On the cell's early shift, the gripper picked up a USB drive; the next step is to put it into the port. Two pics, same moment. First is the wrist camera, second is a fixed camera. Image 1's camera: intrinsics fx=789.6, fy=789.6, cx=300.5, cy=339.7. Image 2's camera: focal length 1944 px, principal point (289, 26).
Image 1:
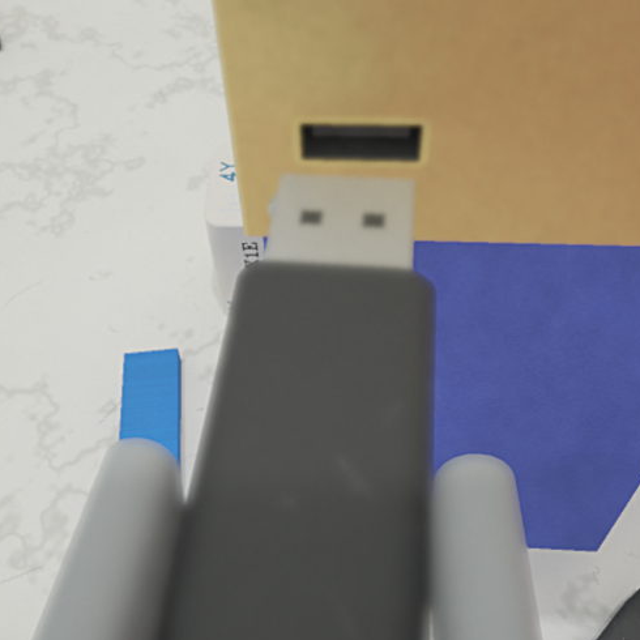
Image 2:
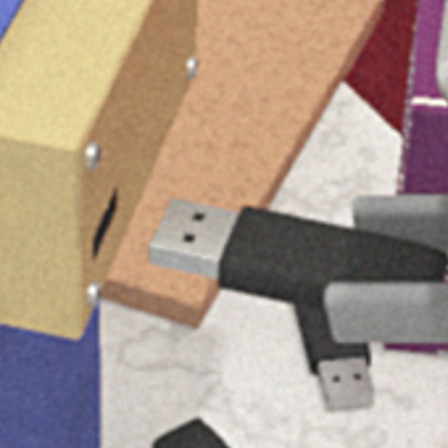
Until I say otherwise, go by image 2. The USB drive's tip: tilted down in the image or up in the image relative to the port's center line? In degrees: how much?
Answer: 1° up
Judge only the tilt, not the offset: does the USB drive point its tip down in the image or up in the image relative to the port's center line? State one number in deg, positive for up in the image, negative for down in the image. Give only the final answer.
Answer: 1
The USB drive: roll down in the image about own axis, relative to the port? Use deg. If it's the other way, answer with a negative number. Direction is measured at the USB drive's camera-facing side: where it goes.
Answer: 0
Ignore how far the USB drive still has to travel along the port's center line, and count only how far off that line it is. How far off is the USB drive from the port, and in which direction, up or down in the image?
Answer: 0.8 mm up
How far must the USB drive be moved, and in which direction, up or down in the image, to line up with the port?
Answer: 0.8 mm down
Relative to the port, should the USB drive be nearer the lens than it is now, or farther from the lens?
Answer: Farther
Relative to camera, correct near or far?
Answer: Far
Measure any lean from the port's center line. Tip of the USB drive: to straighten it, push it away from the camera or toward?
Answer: Toward
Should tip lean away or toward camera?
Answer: toward
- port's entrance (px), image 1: (360, 142)
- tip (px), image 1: (347, 194)
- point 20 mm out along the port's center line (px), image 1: (353, 293)
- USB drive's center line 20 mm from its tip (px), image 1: (326, 371)
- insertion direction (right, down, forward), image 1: [0.08, -0.79, 0.60]
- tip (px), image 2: (160, 230)
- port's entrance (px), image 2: (104, 223)
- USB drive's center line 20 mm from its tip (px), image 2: (277, 256)
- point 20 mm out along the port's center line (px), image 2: (221, 247)
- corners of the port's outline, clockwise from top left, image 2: (115, 189), (115, 209), (93, 259), (93, 238)
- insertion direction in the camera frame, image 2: [-0.97, -0.18, 0.14]
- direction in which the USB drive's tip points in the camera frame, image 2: [-0.96, -0.19, 0.18]
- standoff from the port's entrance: 9.8 mm
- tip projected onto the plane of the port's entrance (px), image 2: (103, 218)
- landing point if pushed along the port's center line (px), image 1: (351, 126)
